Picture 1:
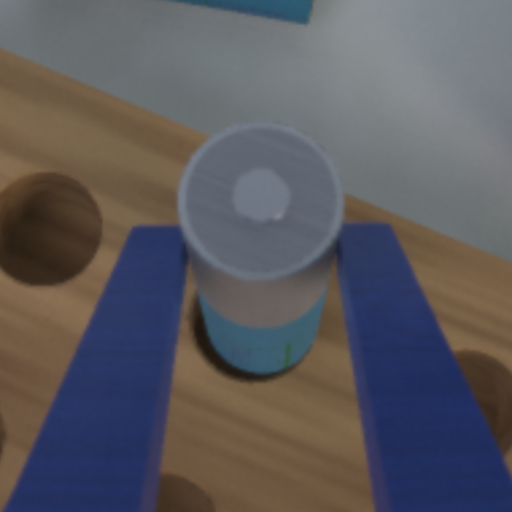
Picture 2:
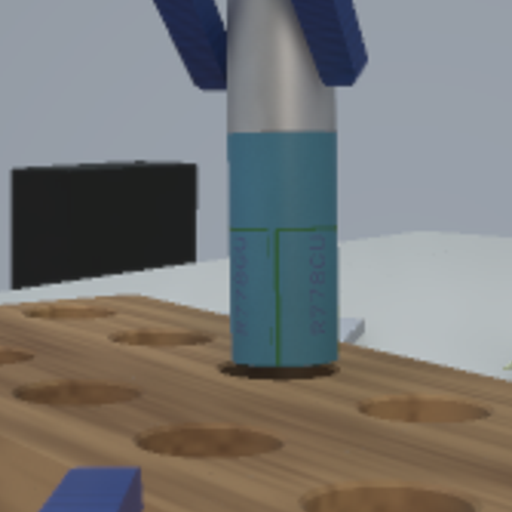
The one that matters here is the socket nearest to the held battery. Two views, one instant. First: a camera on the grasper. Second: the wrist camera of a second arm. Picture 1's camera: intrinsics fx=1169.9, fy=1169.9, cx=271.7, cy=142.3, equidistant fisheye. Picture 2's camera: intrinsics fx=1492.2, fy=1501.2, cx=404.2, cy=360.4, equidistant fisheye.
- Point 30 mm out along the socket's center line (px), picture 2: x=280, y=190
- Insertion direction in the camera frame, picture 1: [-0.05, 0.33, 0.94]
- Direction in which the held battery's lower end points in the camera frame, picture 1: [-0.01, 0.34, 0.94]
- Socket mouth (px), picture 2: x=277, y=368
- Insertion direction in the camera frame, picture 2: [-0.03, 0.98, 0.17]
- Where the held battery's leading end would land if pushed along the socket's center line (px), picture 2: x=285, y=369
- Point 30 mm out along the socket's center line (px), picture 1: x=261, y=280
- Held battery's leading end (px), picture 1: x=262, y=318
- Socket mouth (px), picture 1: x=252, y=319
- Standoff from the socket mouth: 1.4 mm
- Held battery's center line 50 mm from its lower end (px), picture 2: x=281, y=61
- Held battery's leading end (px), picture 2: x=285, y=360
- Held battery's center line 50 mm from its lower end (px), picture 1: x=261, y=235
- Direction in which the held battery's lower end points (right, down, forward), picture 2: [0.01, 0.99, 0.14]
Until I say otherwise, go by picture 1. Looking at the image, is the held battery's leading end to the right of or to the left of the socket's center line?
Right
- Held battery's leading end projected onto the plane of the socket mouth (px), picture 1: x=262, y=319
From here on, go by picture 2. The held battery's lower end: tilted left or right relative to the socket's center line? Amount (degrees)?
Right, 2°
